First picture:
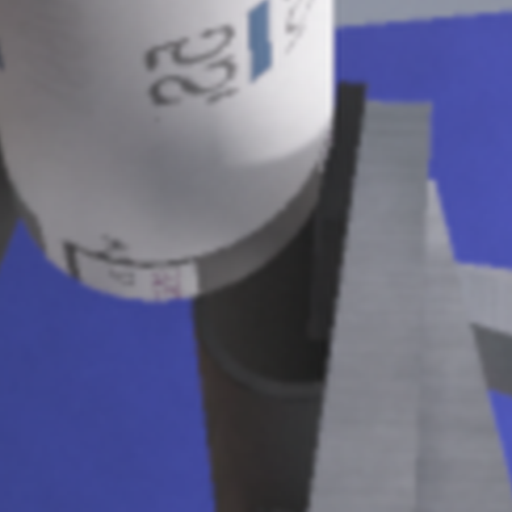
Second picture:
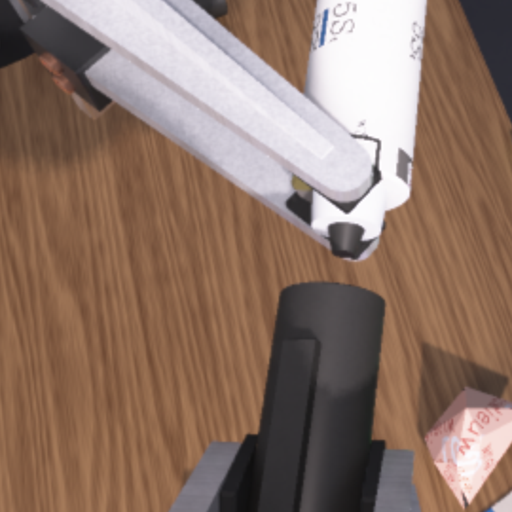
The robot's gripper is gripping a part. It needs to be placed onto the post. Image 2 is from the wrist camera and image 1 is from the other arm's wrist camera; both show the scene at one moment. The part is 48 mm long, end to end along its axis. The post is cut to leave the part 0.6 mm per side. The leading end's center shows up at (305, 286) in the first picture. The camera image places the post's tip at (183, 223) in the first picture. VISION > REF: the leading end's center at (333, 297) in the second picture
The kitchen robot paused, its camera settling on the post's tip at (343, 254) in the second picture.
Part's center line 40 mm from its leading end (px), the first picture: (309, 471)
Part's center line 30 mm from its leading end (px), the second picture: (309, 486)
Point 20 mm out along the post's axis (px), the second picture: (330, 365)
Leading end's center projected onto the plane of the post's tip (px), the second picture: (340, 236)
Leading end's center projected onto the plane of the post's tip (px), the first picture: (303, 227)
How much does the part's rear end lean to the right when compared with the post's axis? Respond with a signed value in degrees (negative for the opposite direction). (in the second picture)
-1
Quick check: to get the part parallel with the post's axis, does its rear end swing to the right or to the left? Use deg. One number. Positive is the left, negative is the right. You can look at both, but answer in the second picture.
-1
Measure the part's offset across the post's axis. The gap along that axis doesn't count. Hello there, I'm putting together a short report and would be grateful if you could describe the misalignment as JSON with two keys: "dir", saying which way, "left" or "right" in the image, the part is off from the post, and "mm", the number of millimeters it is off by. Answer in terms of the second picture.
{"dir": "left", "mm": 0.9}
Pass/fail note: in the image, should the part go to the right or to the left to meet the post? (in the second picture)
To the right
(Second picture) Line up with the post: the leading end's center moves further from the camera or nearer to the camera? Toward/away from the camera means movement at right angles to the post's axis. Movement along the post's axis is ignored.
Further
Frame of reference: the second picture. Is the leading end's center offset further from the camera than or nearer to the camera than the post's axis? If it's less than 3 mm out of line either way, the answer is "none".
Nearer
